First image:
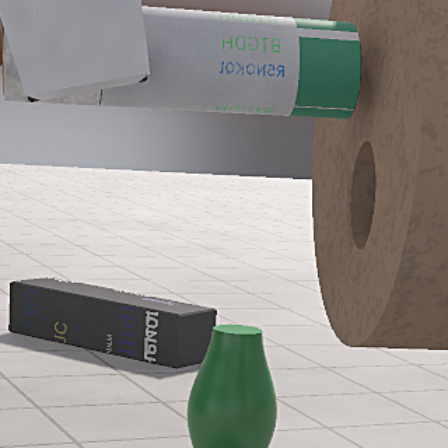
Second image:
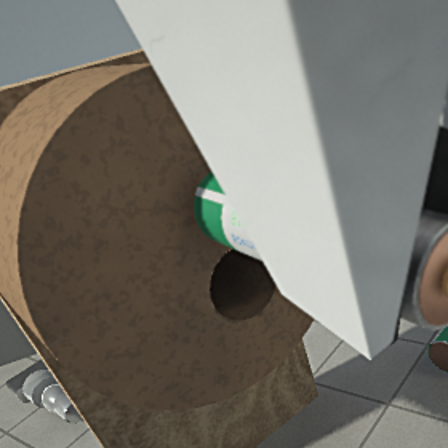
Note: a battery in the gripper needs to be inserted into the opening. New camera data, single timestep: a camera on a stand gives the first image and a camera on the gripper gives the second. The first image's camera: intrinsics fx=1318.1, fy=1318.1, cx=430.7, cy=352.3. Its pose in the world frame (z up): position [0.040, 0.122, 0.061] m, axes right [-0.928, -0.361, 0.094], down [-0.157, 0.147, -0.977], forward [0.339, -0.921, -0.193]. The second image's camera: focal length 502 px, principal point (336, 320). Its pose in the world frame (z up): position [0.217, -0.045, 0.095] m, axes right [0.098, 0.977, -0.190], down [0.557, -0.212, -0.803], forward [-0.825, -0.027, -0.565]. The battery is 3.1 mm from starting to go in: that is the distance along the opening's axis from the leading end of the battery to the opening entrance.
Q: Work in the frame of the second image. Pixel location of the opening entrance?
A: (246, 283)
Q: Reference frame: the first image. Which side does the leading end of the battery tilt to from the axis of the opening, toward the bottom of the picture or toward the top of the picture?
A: Up
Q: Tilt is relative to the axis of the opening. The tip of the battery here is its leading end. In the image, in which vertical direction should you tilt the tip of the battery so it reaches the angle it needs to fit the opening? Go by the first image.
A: Down
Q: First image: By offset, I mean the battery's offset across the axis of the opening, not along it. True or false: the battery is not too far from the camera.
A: True
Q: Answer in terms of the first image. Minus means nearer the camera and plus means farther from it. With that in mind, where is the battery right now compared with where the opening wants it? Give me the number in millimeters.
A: -0.7 mm
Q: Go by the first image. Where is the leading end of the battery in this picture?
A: (350, 71)
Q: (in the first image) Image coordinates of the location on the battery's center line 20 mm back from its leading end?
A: (218, 62)
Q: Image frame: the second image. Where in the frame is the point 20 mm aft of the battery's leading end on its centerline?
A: (295, 227)
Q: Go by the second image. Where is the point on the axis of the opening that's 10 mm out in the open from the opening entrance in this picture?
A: (274, 297)
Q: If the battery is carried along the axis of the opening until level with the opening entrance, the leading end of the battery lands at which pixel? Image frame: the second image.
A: (218, 202)
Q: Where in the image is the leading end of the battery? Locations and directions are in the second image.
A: (226, 204)
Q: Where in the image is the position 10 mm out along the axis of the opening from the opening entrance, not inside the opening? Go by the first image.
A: (296, 190)
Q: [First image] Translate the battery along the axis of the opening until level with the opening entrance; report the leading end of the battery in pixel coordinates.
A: (370, 73)
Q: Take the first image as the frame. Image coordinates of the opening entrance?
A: (360, 195)
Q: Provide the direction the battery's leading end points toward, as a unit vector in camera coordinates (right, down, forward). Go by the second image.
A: [-0.70, -0.33, 0.64]
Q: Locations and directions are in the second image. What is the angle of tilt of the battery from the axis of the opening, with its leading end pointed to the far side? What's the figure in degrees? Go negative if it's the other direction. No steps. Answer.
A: -2
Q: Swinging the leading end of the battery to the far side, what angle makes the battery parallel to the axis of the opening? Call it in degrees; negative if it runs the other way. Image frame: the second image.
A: 2
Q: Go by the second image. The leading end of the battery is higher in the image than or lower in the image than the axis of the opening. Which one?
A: Higher
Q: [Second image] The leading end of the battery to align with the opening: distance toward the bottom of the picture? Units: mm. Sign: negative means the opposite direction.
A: 13.3
